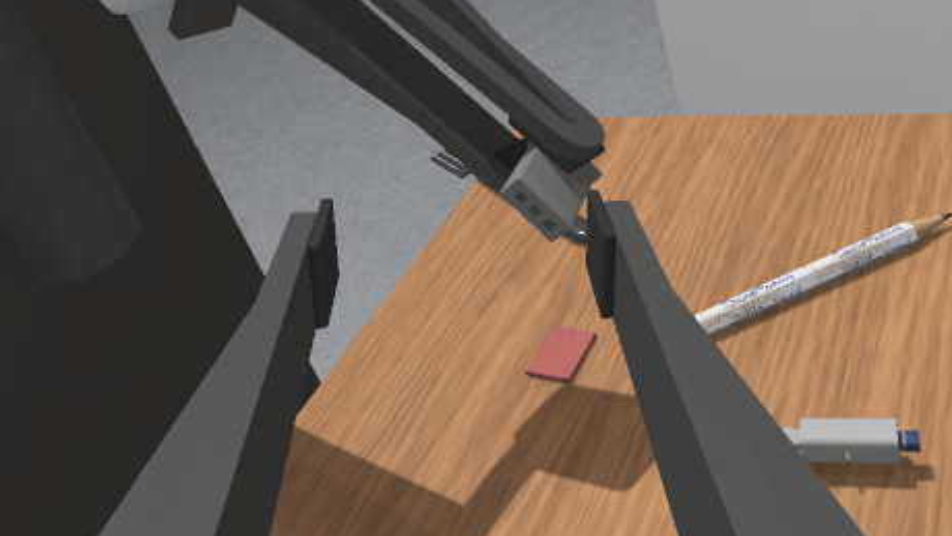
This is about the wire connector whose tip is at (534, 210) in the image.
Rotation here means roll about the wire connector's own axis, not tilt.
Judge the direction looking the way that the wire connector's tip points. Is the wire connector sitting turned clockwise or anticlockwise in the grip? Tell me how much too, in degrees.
15.8 degrees anticlockwise

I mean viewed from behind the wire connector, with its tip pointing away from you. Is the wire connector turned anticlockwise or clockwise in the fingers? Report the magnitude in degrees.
15.8 degrees anticlockwise

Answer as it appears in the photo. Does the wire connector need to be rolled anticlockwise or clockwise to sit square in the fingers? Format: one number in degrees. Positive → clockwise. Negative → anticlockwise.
-15.8

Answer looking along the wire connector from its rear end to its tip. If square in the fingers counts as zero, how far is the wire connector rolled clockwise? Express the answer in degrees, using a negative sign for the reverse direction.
-15.8
